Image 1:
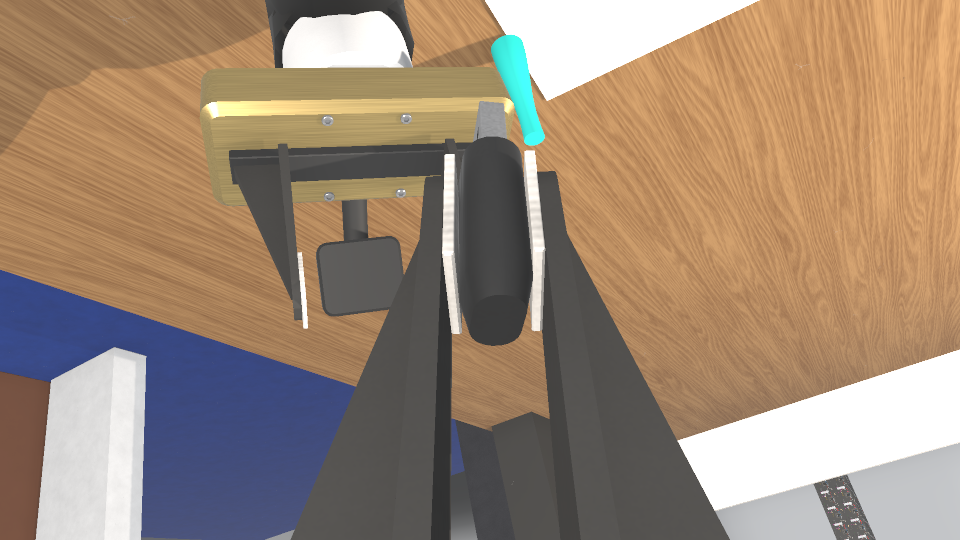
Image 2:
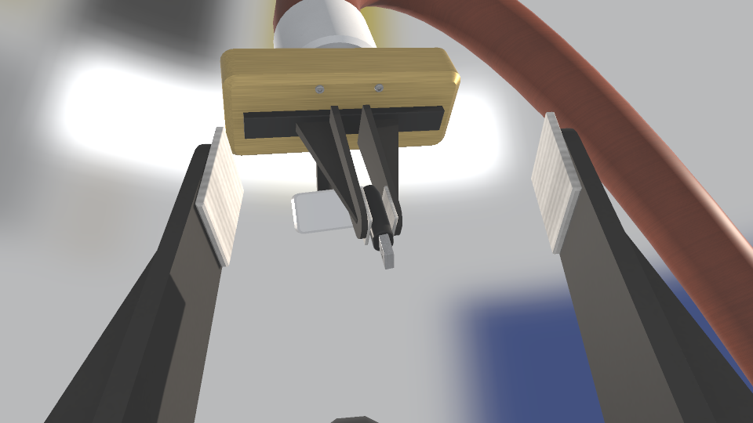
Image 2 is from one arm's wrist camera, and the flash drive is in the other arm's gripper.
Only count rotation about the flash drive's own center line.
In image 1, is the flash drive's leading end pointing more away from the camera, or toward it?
away
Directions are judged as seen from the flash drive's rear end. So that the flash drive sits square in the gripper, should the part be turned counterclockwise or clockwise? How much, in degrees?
10° counterclockwise
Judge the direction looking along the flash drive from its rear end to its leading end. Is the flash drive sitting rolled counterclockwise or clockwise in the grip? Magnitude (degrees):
10° clockwise
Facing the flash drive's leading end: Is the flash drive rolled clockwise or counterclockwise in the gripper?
counterclockwise
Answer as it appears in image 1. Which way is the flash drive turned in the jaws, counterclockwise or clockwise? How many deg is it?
10° clockwise
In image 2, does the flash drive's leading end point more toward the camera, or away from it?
toward
